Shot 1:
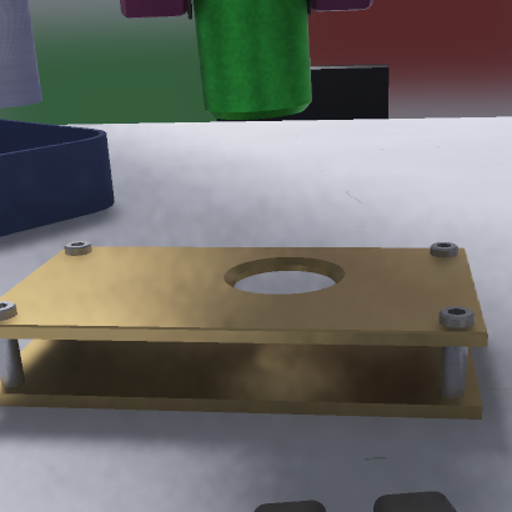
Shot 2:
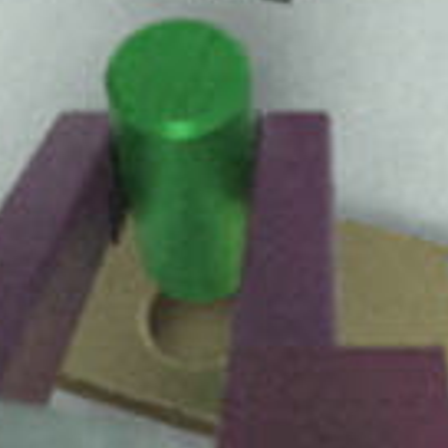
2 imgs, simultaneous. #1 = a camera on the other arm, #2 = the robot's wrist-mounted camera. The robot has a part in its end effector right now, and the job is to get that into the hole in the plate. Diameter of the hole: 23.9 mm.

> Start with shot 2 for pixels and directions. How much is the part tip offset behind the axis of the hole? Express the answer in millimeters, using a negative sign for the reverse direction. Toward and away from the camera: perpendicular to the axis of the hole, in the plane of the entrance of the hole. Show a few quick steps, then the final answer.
Shot 2: leading end at (198, 253), hole at (196, 314)
Shot 1: leading end at (258, 112), hole at (284, 274)
Let g be the gap along the axis, d the offset away from shot 2's camera, and s the offset to the right in shot 2
s ≈ 3.3 mm
In shot 2 it looks 11.7 mm out along the axis: 0.41 g + 0.91 d - 0.01 s = 11.7
In shot 1 it looks 34.4 mm out along the axis: 0.95 g - 0.28 d - 0.12 s = 34.4
Solving: g = 35.7 mm, d = -3.2 mm
Answer: -3.2
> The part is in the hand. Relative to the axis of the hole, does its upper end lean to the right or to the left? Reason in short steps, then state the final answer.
Leading end at (198, 253)
50 mm back along its center line: (182, 114)
If it were straight, that would be at (170, 115)
The difference has a component of 11.7 px to the right
At about 6.15 px/mm, that's 11.7 / 6.15 = 1.9 mm
Its upper end leans asin(1.9 / 50) = 2° that way, so its leading end points to the left
Answer: Right
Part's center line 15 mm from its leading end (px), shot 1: (252, 36)
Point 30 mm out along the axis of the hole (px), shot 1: (279, 140)
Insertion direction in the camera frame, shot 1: [0.03, 0.91, 0.42]
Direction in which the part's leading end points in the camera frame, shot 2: [-0.04, 0.56, 0.83]
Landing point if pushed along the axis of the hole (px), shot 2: (213, 322)
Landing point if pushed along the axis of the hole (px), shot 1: (265, 273)
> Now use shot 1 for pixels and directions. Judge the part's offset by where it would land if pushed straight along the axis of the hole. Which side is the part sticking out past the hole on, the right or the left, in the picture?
left
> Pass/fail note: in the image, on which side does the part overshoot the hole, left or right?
Left
